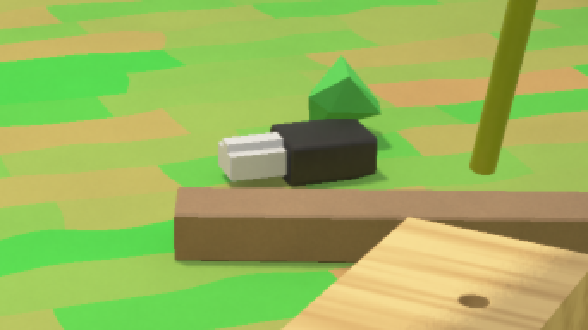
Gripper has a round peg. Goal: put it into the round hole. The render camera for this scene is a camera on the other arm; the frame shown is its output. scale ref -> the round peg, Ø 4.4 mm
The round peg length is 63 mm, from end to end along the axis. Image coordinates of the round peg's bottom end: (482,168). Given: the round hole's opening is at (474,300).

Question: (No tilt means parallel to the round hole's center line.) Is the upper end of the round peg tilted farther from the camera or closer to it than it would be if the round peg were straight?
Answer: closer

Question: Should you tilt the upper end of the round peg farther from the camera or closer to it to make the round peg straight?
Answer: farther

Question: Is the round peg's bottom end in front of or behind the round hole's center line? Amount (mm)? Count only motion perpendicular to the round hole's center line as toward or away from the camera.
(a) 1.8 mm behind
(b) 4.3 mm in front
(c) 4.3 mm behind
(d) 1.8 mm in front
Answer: c

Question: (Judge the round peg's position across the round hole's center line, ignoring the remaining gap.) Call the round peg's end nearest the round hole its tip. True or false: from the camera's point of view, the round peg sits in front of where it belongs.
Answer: False

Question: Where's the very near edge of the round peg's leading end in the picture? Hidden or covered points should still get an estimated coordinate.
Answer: (481,174)

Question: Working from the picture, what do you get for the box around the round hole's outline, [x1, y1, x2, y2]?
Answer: [458, 293, 489, 307]

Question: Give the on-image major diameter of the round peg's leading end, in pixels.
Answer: 27 px

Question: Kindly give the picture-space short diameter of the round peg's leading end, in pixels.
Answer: 14 px

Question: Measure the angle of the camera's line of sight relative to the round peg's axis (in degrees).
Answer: 60°

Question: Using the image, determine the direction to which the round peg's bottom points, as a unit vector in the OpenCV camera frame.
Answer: [-0.07, 0.77, 0.63]

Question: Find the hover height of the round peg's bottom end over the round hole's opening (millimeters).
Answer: 22.1 mm

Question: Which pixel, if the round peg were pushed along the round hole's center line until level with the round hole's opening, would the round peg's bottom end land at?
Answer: (470,288)

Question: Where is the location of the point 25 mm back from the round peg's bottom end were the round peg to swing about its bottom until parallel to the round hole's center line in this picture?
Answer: (496,19)
